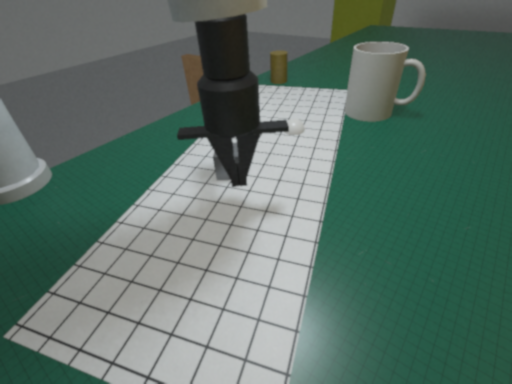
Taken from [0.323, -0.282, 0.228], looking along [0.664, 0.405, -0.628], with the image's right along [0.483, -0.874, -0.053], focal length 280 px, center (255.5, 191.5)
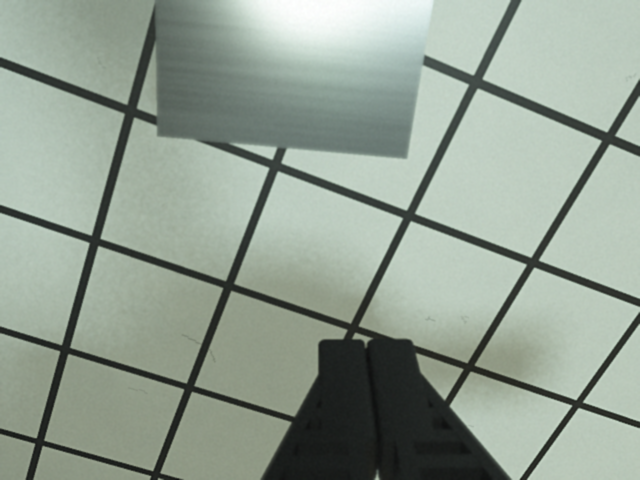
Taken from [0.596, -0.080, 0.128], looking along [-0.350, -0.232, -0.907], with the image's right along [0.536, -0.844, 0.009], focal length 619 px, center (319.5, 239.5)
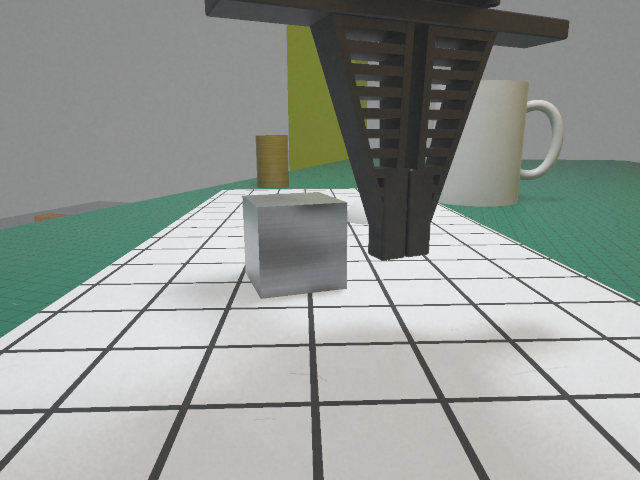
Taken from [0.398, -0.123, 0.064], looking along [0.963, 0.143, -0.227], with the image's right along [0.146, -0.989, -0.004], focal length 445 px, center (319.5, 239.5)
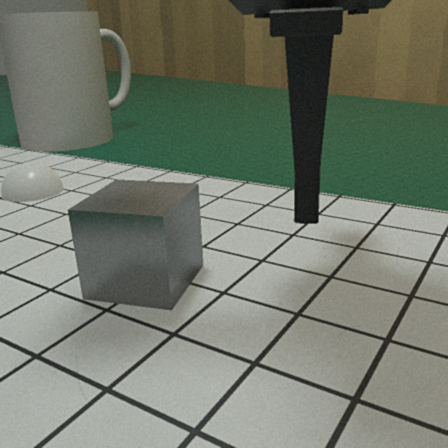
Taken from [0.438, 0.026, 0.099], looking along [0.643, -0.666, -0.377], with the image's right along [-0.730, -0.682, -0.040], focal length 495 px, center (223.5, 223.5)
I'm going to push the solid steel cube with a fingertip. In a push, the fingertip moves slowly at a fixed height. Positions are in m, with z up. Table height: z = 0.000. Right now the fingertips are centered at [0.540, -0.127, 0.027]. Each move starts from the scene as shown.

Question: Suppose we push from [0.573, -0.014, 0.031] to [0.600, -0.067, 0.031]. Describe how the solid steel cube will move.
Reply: It slides, and turns clockwise by about 35° (seen from above).

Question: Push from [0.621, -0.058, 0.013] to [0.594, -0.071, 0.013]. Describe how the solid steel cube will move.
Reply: It slides, and turns counterclockwise by about 5° (seen from above).

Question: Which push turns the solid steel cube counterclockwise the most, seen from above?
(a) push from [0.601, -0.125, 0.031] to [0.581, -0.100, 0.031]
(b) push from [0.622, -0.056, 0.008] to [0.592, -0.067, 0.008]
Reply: (b)

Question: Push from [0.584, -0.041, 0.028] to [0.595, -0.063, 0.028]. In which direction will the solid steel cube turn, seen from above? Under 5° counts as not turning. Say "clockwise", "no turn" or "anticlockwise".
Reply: clockwise

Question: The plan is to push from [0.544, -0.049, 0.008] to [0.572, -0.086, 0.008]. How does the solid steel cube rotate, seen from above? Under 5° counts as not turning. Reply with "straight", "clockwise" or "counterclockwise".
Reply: counterclockwise

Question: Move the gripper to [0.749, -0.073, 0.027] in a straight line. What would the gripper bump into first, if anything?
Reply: The solid steel cube

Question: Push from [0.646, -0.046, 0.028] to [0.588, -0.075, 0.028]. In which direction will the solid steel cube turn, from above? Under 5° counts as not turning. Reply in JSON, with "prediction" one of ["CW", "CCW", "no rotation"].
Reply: {"prediction": "CCW"}

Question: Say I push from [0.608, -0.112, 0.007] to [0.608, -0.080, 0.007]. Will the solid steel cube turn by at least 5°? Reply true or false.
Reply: true

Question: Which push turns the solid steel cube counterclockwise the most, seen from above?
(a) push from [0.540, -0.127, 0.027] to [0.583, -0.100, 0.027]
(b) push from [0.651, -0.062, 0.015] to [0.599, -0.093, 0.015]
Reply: (a)

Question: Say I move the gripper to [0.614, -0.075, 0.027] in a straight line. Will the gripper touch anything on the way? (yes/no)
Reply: yes
